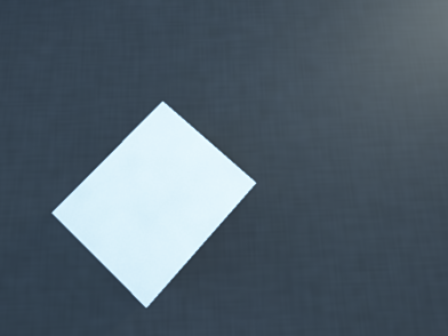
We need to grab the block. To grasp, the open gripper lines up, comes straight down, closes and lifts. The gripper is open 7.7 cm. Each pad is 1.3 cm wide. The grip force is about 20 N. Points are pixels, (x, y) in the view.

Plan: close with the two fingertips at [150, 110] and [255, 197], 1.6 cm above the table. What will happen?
It's held firmly, and lifts cleanly.
